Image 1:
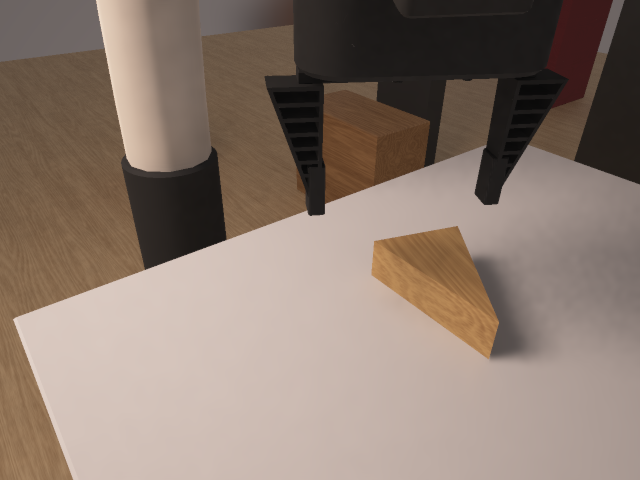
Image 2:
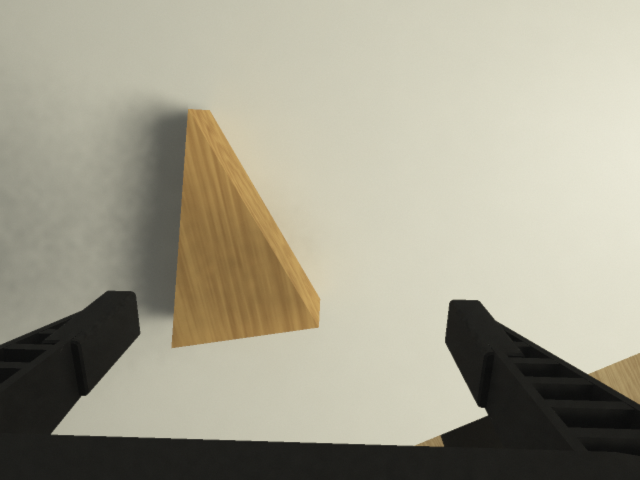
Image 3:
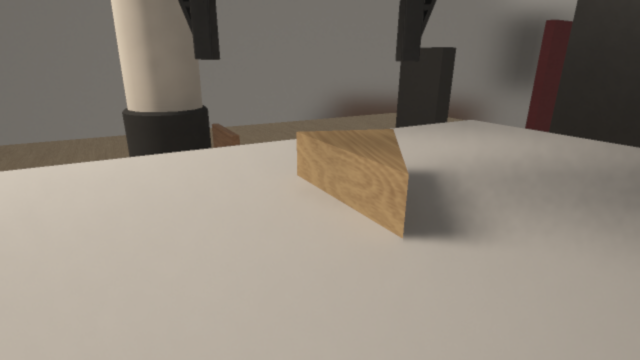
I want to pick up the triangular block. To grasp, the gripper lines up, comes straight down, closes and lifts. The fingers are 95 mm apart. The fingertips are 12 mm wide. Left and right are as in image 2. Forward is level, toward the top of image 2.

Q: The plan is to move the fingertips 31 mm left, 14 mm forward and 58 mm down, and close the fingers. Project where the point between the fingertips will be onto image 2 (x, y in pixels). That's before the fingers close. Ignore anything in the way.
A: (232, 224)

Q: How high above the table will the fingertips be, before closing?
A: 14 mm

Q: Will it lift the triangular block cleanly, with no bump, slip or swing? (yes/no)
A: yes

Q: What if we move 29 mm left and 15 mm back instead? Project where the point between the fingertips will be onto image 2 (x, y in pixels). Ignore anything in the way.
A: (203, 358)

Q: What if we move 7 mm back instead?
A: (292, 337)
